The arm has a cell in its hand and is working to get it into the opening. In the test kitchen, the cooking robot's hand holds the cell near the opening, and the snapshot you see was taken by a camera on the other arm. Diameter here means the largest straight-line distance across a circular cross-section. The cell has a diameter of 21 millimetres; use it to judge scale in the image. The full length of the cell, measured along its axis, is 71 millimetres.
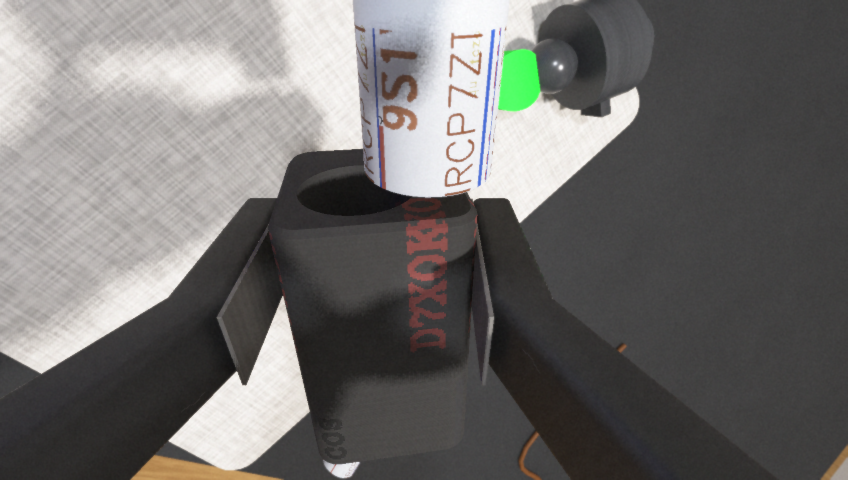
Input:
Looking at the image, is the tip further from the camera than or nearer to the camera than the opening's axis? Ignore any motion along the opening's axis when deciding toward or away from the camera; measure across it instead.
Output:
nearer

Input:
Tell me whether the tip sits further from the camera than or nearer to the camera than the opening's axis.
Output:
nearer

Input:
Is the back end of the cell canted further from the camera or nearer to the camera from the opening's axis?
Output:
nearer

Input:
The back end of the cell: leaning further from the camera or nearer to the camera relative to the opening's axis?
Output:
nearer

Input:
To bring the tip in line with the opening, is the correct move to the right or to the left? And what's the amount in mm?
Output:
12.5 mm left

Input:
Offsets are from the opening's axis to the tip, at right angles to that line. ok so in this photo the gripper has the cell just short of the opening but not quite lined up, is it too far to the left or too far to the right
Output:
too far to the right
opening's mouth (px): (357, 187)
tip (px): (427, 168)
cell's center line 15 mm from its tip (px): (429, 75)
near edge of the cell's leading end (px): (434, 199)
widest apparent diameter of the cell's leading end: 126 px
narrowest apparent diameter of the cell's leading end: 54 px
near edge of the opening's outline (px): (354, 215)
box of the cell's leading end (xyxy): [365, 144, 490, 199]
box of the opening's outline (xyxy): [296, 165, 416, 215]
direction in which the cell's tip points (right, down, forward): [-0.01, 0.83, 0.56]
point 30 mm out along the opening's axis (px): (339, 3)
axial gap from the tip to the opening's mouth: 5.9 mm
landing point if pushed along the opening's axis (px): (428, 200)
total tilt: 3°
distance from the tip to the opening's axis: 14.2 mm
